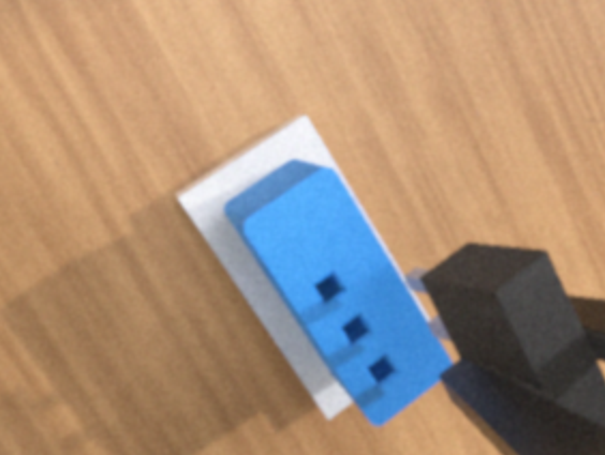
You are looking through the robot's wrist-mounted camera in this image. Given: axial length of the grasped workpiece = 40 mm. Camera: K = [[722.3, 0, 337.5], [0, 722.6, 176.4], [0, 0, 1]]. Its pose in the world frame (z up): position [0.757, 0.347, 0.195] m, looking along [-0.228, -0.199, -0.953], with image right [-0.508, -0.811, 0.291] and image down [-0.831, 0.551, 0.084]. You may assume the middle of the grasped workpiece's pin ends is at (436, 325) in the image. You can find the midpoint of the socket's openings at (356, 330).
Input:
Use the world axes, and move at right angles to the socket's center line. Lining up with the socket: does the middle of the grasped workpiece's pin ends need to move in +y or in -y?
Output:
+y
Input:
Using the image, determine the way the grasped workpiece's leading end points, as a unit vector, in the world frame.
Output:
[0.00, 0.18, -0.98]
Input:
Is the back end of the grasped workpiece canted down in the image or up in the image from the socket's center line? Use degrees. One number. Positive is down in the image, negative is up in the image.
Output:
-6
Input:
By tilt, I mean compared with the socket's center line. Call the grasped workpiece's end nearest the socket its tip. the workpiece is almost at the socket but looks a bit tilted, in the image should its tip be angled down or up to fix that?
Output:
its tip should be angled up.
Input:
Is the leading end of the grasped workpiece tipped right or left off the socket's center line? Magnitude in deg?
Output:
left, 9°
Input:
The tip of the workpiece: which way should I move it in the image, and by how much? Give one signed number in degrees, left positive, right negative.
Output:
-9°
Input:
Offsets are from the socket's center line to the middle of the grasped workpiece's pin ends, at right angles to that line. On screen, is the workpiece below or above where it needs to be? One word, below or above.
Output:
above
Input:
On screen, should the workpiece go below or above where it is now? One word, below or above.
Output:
below
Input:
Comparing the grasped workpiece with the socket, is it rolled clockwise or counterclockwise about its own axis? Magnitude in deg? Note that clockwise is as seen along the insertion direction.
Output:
clockwise, 5°
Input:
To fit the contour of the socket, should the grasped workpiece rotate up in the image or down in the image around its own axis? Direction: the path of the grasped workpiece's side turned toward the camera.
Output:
down
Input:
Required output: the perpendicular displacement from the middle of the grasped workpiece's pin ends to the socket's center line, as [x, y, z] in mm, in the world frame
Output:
[4.9, 14.2, 0.0]
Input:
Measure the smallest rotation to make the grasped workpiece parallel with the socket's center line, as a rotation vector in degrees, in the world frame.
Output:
[-10, 0, 0]
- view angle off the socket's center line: 25°
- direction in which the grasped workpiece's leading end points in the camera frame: [-0.43, 0.02, 0.90]
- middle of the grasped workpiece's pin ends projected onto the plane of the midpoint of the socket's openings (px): (415, 310)
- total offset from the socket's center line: 15 mm
